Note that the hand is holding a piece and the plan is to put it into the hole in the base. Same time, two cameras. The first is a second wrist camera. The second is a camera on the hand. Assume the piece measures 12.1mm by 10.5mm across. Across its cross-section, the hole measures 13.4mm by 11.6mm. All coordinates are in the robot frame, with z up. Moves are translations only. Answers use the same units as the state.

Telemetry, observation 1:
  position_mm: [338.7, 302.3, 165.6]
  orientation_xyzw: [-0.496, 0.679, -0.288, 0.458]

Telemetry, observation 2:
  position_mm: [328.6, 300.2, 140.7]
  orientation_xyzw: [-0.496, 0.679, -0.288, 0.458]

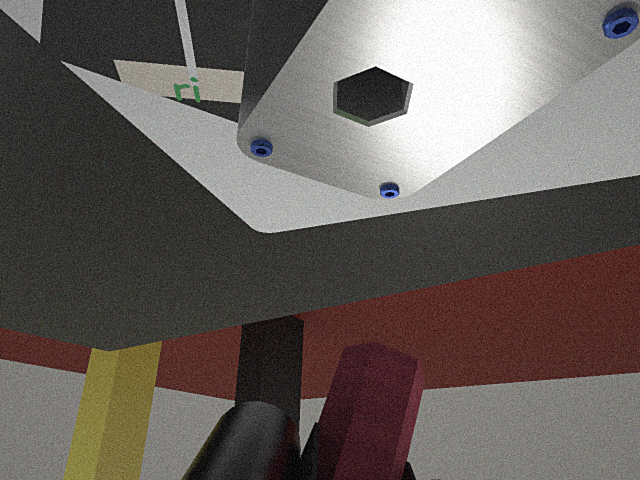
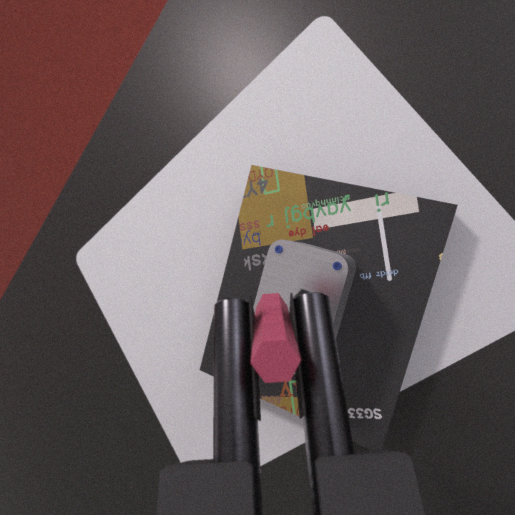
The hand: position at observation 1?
[338.7, 302.3, 165.6]
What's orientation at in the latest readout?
[-0.496, 0.679, -0.288, 0.458]
